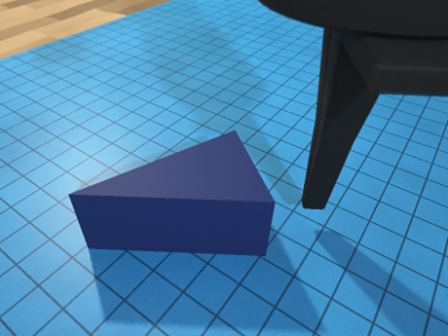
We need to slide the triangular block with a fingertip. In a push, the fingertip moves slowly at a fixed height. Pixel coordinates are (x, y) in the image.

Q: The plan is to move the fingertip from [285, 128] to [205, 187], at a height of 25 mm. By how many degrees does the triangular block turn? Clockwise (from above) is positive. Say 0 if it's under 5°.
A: 0
